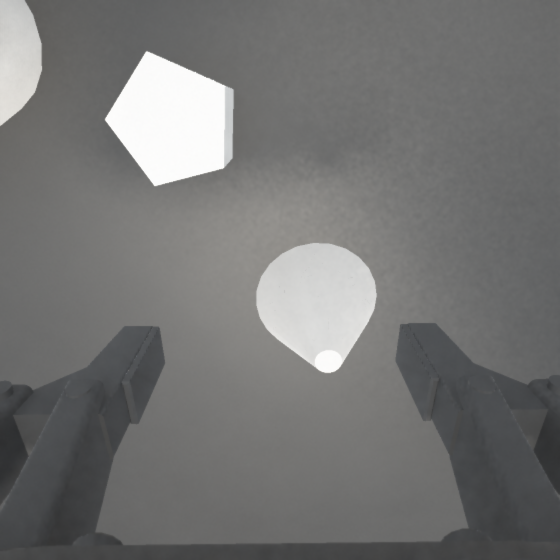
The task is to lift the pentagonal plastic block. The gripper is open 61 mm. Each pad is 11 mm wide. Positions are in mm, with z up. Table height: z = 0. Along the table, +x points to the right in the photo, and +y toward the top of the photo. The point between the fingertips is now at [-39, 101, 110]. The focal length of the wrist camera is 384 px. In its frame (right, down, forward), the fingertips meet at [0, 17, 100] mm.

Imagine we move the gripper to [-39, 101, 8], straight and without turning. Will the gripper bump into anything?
No
